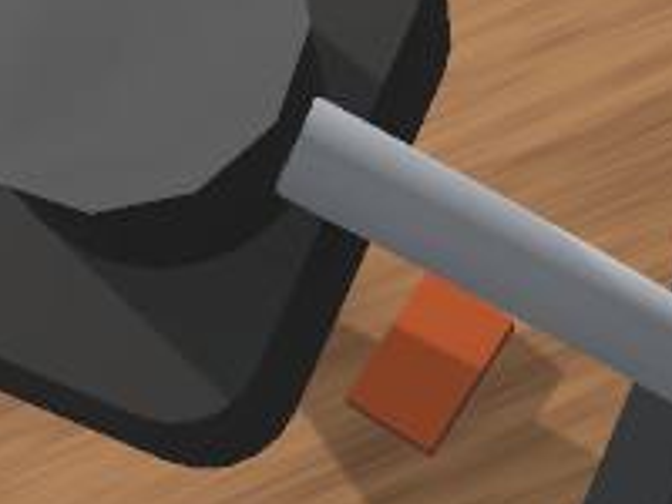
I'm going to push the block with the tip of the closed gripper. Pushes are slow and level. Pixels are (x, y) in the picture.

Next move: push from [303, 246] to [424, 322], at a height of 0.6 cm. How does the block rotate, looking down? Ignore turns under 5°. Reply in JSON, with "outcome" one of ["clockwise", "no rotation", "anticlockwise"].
{"outcome": "clockwise"}
